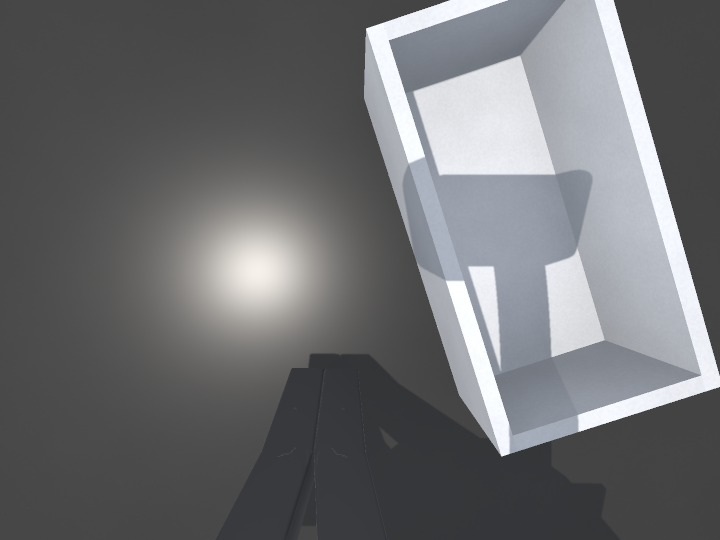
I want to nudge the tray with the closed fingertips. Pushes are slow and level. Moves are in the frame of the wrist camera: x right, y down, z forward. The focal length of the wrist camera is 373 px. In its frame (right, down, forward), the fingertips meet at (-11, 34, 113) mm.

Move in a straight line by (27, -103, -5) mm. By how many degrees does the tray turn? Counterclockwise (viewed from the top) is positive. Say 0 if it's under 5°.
-22
